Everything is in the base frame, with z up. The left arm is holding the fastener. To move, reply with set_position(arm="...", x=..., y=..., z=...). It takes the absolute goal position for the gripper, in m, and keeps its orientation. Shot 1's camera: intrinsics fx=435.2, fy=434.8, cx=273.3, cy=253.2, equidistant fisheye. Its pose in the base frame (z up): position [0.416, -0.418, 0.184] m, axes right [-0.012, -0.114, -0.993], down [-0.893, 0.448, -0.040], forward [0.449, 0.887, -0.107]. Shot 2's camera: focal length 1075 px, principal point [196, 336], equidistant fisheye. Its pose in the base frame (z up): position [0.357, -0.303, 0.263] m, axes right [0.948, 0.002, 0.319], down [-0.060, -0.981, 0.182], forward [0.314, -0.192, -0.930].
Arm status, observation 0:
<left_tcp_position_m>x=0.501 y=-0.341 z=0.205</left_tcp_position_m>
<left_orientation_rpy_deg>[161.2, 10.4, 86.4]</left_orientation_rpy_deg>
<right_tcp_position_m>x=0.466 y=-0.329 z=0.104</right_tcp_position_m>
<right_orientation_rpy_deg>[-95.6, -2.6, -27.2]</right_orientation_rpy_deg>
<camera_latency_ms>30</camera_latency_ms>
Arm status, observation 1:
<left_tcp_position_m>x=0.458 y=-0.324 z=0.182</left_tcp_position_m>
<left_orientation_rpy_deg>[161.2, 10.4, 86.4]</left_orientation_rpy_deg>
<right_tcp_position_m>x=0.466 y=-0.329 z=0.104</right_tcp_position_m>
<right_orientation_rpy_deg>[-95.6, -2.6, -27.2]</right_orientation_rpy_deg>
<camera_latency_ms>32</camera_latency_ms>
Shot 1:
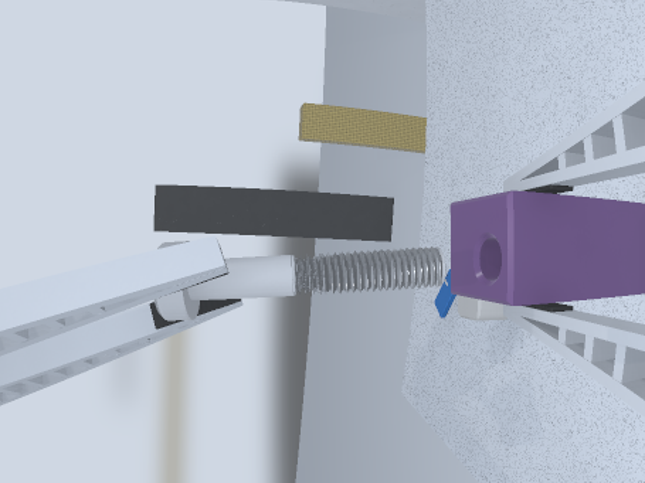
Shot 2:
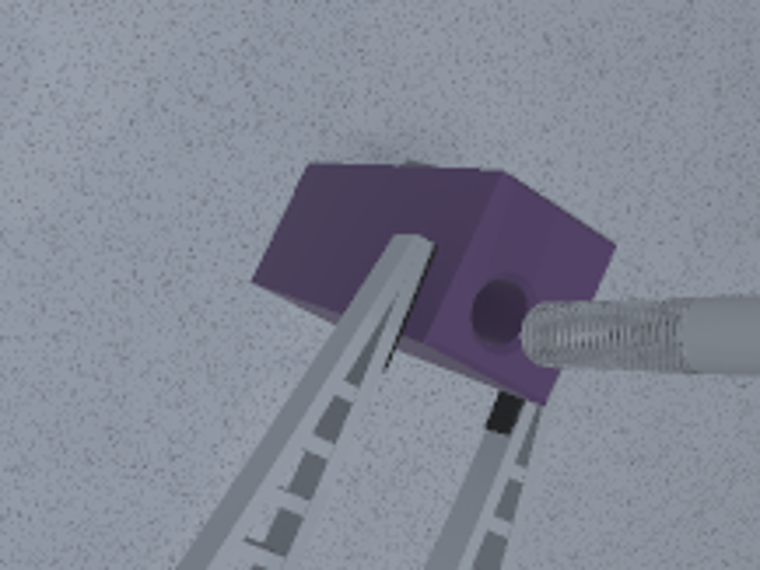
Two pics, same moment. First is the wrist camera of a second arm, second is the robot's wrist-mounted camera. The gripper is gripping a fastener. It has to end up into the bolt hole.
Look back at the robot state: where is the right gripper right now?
x=0.466 y=-0.329 z=0.104

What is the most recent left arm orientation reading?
[161.2, 10.4, 86.4]

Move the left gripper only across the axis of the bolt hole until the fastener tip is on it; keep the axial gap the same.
set_position(arm="left", x=0.460, y=-0.323, z=0.182)

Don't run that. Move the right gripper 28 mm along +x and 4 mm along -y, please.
set_position(arm="right", x=0.494, y=-0.333, z=0.104)
